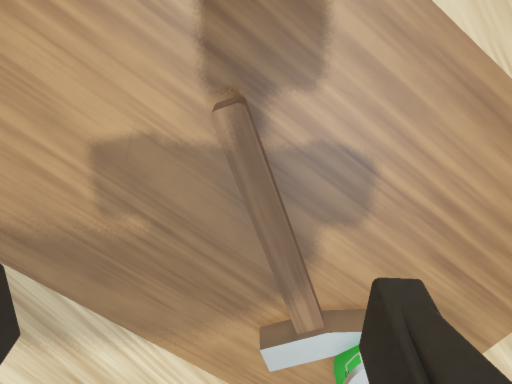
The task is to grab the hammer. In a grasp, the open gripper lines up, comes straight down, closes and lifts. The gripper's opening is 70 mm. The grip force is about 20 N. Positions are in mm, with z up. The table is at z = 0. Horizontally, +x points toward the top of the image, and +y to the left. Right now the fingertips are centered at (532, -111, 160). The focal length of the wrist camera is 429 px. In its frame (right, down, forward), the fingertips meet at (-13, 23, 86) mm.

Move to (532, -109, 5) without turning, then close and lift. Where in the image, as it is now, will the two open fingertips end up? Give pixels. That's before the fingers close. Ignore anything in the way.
(161, 101) and (294, 108)

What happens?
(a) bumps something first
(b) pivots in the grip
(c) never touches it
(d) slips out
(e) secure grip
b
